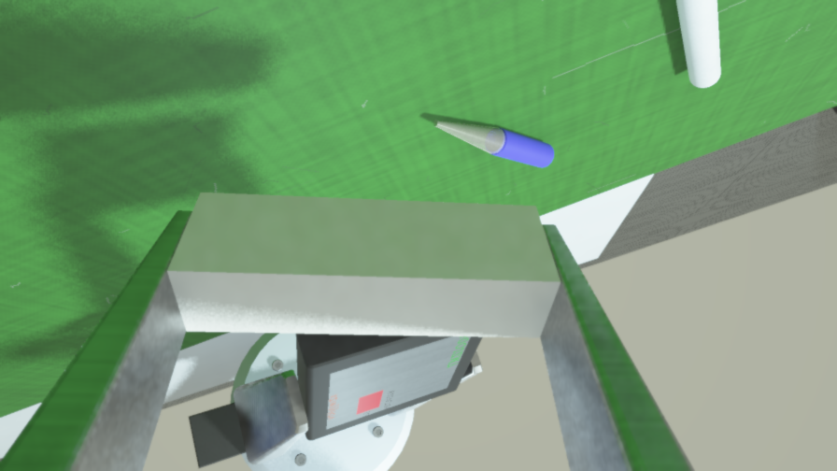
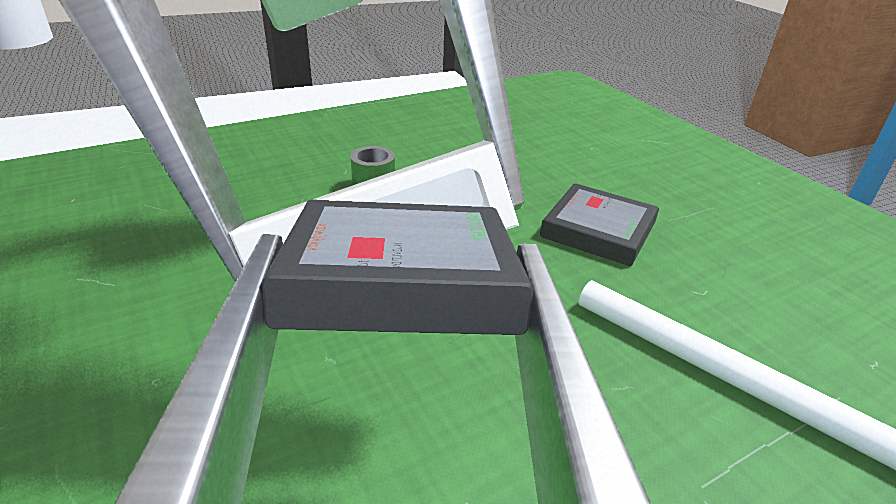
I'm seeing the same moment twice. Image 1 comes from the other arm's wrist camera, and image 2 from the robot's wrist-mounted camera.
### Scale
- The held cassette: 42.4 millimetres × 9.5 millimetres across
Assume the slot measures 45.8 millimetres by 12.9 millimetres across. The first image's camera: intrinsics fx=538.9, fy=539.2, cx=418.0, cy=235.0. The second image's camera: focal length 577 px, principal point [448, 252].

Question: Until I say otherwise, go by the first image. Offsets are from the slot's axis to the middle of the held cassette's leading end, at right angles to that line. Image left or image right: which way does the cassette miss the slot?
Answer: Image right

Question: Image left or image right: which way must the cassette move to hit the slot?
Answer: Image left

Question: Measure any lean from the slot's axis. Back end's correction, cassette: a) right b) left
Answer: a

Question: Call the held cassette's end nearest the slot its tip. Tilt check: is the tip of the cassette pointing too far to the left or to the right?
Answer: right

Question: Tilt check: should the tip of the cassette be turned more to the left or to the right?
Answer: left

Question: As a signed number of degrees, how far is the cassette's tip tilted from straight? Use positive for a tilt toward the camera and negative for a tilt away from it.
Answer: +8.2°

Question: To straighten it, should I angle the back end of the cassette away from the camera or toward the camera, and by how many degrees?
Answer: Toward the camera, 8.2 degrees

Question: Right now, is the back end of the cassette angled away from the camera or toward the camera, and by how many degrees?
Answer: Away from the camera, 8.2 degrees
